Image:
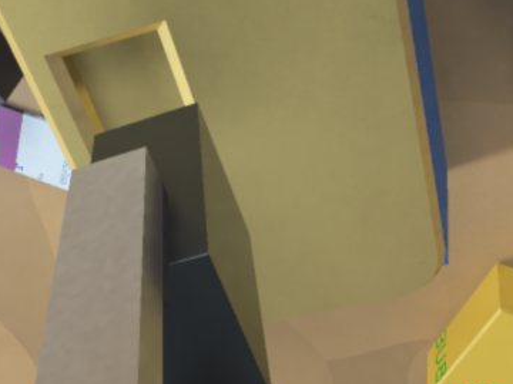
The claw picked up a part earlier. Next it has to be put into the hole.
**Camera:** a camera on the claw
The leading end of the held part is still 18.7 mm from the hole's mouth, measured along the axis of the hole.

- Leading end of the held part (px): (175, 186)
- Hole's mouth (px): (134, 115)
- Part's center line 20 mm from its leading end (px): (177, 276)
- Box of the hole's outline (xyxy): [59, 35, 203, 185]
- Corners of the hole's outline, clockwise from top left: (59, 62), (156, 35), (203, 163), (115, 185)
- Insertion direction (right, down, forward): [0.03, -0.60, 0.80]
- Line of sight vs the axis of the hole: 33°
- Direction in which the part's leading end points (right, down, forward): [0.01, -0.57, 0.82]
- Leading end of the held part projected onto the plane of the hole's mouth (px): (176, 118)
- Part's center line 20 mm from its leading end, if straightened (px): (174, 281)

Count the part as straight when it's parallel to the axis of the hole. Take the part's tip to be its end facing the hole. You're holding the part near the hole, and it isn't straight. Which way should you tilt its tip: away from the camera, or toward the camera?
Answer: toward

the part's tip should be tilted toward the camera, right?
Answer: yes

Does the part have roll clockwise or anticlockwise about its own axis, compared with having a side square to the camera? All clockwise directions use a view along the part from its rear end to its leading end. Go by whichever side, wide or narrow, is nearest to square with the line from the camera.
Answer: Anticlockwise

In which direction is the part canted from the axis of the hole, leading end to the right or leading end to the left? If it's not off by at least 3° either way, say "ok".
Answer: ok

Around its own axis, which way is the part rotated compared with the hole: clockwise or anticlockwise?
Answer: Anticlockwise

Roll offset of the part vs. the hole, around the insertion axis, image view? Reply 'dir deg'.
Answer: ccw 2
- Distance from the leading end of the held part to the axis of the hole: 7.0 mm
